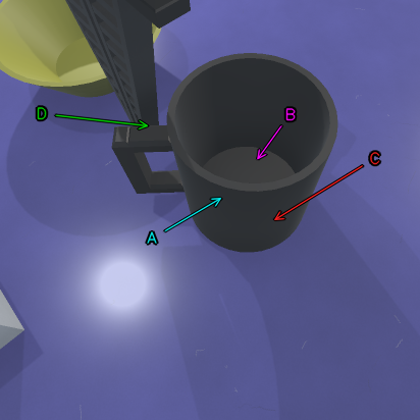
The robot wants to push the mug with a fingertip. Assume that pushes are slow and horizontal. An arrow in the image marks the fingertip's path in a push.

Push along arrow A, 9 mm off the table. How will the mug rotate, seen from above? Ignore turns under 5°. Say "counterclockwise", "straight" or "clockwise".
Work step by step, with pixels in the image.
The push goes from (165, 231) to (220, 198).
In the image, it goes mostly right.
The center of mass is at (237, 168). Projected to the push's height, it's at (237, 189).
The push's line passes through the center of mass.
Pushing right, through the center of mass, slides it with almost no turn.
Answer: straight
